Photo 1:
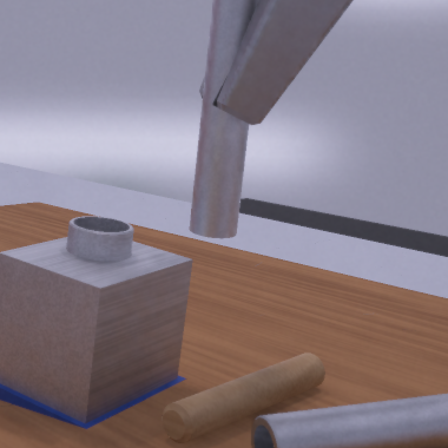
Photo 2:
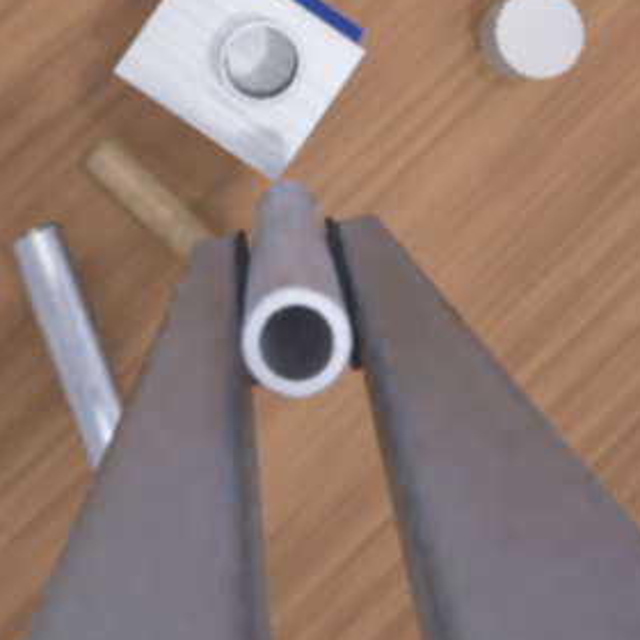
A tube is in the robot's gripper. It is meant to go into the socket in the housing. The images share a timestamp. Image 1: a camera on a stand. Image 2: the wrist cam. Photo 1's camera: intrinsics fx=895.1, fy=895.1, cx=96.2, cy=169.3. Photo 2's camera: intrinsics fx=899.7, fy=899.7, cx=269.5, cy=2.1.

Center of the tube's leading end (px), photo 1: (212, 231)
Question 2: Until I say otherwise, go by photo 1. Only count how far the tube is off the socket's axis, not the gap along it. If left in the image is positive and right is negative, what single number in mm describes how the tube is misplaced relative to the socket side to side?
-31.5 mm
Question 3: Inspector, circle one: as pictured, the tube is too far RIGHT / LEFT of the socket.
Right
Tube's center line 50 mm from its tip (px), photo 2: (291, 275)
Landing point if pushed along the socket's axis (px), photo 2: (286, 211)
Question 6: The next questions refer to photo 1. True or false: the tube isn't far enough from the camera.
False
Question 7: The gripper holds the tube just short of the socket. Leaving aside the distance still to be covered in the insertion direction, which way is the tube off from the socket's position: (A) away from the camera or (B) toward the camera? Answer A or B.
A
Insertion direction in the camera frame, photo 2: [-0.02, 0.01, 1.00]
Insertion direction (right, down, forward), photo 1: [-0.10, 0.98, 0.19]
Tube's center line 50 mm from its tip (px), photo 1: (231, 56)
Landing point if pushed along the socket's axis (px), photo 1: (212, 232)
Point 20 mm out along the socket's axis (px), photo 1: (109, 155)
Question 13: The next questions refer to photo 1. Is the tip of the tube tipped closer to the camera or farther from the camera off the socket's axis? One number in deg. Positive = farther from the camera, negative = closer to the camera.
1.3
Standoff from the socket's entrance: 0.4 mm
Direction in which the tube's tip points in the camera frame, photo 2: [0.00, 0.03, 1.00]
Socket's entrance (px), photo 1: (101, 224)
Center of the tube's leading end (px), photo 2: (286, 212)
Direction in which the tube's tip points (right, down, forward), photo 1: [-0.08, 0.97, 0.21]
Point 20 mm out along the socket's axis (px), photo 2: (262, 68)
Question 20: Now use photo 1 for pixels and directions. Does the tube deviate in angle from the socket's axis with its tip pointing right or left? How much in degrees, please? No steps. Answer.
Right, 1.4°
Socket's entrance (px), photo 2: (261, 62)
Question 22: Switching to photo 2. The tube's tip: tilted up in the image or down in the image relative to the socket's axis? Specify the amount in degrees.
Down, 1.5°
